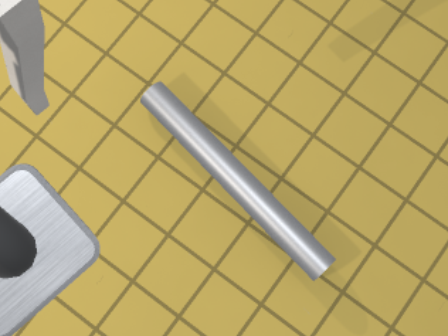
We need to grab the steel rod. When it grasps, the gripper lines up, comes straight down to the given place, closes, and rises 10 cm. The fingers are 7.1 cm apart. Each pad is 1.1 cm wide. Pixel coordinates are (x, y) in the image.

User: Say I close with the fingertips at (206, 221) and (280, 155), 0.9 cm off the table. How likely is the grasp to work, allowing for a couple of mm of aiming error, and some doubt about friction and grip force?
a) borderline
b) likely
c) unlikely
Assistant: b
